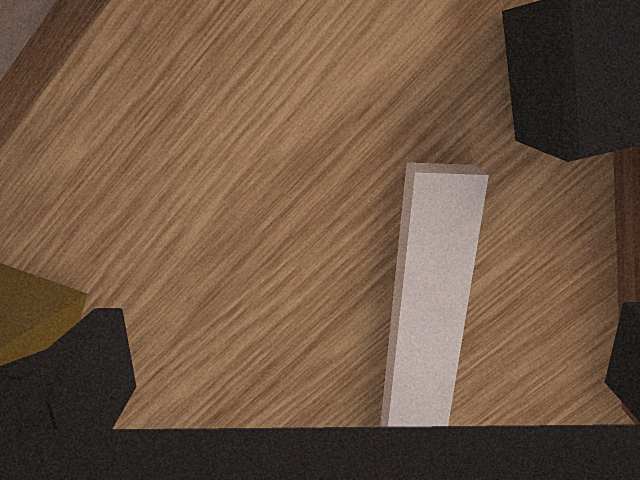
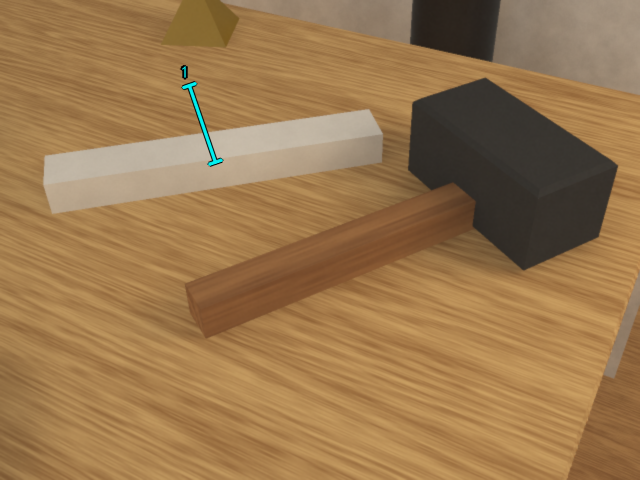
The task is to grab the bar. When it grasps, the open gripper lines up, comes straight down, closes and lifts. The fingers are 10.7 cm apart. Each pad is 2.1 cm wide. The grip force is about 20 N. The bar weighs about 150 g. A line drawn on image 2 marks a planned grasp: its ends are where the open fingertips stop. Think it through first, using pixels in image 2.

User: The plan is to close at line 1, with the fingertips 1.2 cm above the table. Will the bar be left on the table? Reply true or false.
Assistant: Open fingertips: (189, 85) and (215, 162)
Way in: a finger hits the bar at (231, 150).
Answer: true
